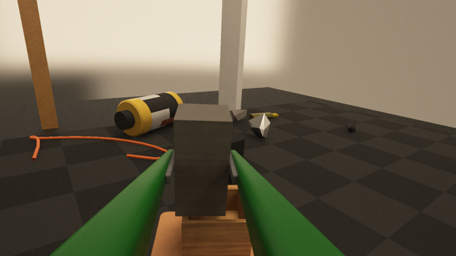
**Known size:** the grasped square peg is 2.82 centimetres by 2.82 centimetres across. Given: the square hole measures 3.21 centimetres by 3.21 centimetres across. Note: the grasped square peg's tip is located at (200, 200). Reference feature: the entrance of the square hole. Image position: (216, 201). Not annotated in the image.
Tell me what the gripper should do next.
Swing the grasped square peg's back end 3.5° away from the viewer, pivoting on its tip. Shift the grasped square peg 9.4 mm to the right. Then push it straight in.
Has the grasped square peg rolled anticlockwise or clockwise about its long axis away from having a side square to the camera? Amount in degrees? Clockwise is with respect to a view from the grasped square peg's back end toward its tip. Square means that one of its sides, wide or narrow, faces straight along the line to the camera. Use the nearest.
Anticlockwise, 0.3°
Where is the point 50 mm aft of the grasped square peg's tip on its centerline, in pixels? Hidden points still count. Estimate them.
(203, 124)
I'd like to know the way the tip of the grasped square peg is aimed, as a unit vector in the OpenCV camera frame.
[-0.06, 0.92, 0.38]
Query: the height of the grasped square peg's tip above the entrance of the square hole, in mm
1.2 mm
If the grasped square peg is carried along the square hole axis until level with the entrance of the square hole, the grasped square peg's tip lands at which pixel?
(200, 202)
